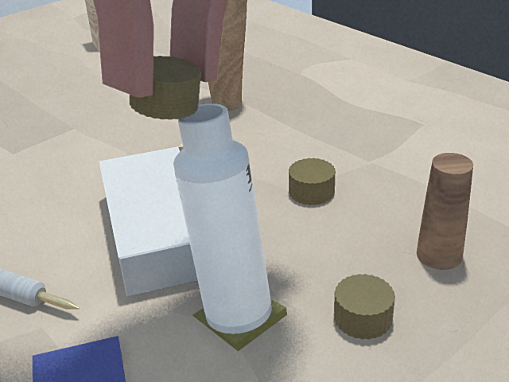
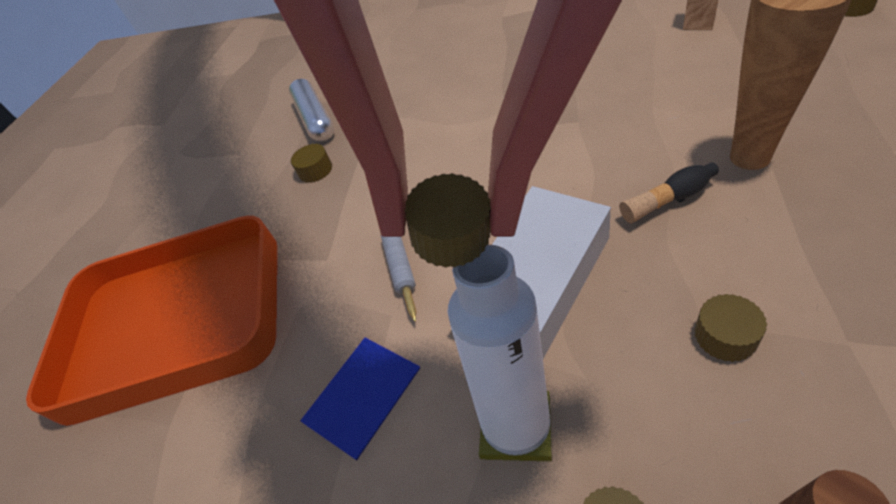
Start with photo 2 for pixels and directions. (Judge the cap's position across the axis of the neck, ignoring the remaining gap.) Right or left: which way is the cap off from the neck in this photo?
It's off to the left.
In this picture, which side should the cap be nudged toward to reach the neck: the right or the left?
It should be nudged toward the right.
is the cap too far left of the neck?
yes
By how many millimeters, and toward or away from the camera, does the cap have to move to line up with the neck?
11.2 mm toward the camera.
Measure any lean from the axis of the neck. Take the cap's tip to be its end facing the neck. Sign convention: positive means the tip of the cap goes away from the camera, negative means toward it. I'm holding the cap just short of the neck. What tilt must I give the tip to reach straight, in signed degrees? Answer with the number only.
-13
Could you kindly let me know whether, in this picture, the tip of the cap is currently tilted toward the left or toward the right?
The tip is tilted toward the left.
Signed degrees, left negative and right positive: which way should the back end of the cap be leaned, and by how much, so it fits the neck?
-6°
